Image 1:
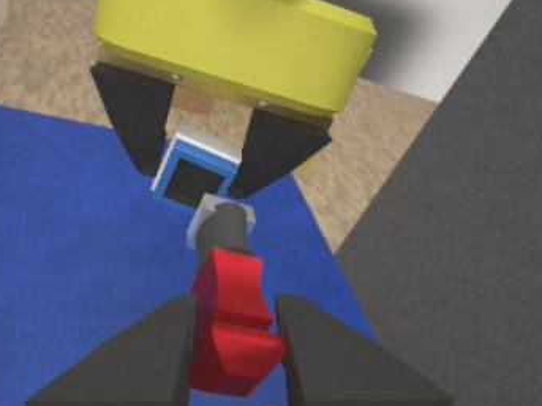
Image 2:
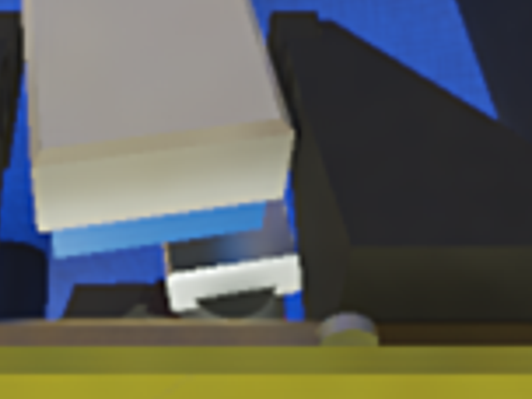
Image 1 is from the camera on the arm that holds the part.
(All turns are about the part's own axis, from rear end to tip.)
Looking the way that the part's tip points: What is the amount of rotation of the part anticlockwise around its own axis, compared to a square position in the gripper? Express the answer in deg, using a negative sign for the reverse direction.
-24
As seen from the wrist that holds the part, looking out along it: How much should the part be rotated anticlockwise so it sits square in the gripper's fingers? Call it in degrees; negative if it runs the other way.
24
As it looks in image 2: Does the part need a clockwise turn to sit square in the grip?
yes
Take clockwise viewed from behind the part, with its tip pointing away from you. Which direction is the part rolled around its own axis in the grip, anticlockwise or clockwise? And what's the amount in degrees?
24° clockwise
